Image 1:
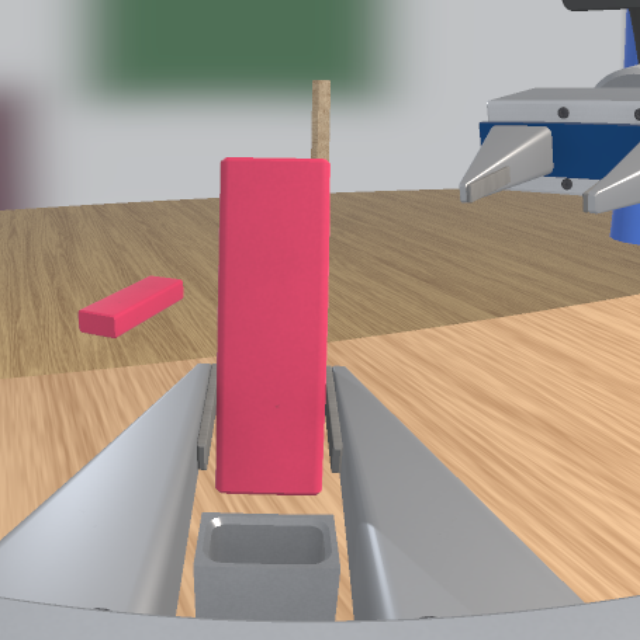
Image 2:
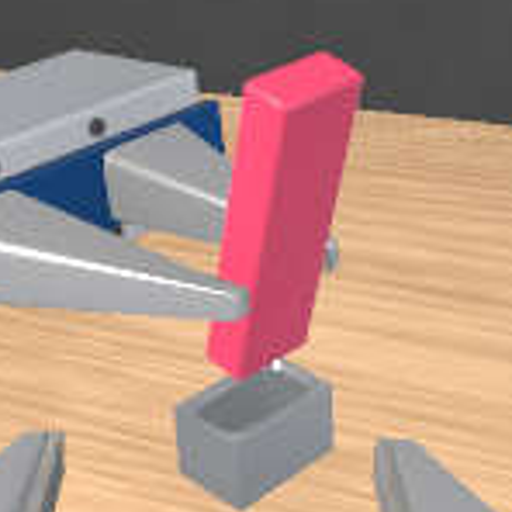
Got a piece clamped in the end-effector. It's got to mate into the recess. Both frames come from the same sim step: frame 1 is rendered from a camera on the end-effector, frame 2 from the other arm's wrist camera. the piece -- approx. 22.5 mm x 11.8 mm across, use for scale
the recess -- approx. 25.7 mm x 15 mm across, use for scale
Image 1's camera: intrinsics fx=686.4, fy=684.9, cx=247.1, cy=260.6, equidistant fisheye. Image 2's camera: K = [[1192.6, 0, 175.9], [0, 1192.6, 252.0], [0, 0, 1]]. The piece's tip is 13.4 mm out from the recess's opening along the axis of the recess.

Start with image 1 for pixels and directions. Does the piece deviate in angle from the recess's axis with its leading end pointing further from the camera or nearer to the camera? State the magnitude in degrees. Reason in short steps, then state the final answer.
If it were straight, the piece would be seen about 57° from end-on
It's seen about 71° from end-on
Its top leans 71 - 57 = 14° further from the camera, so its leading end points nearer to the camera
Final answer: Nearer, 14°
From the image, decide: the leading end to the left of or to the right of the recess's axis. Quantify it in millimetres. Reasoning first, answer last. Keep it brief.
Leading end at [268, 487], recess at [267, 539]
Gap along the axis ≈ 13.4 mm
Pushed straight in, it lands at [267, 535]
Its miss has a component of 0.2 px to the left
Scale that way ≈ 4.44 px/mm
Offset = 0.2 / 4.44 = 0.0 mm
Final answer: 0.0 mm
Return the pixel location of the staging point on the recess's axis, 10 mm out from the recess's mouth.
[268, 503]
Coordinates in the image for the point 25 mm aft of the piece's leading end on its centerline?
[271, 375]
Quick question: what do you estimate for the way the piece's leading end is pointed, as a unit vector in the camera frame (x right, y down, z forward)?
[-0.02, 1.00, 0.00]
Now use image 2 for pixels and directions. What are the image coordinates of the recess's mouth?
[253, 395]
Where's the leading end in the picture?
[256, 349]
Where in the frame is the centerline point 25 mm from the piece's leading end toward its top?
[271, 263]
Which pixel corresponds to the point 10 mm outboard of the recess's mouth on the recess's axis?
[251, 359]
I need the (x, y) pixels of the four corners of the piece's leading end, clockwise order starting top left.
[206, 355], [272, 318], [304, 343], [238, 381]
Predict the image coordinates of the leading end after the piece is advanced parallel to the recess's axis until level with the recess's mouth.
[258, 398]
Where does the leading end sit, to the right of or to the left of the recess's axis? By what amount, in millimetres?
Right, 1.1 mm
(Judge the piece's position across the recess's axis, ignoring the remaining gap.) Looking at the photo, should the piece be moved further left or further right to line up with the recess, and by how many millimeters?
Further left, 1.1 mm
